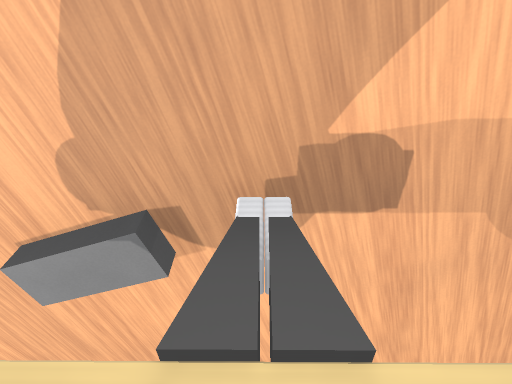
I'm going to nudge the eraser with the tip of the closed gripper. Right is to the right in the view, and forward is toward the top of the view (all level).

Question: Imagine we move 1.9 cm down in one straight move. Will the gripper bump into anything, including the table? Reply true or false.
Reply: true

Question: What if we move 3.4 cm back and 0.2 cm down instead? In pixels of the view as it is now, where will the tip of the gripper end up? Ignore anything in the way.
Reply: (262, 278)
